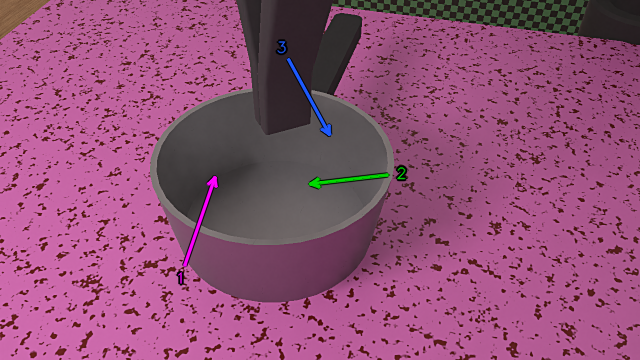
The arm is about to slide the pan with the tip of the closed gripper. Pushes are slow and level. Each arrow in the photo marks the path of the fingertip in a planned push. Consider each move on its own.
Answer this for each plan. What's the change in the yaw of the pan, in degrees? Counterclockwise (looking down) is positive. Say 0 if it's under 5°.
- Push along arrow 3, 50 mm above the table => -32
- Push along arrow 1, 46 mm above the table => -21
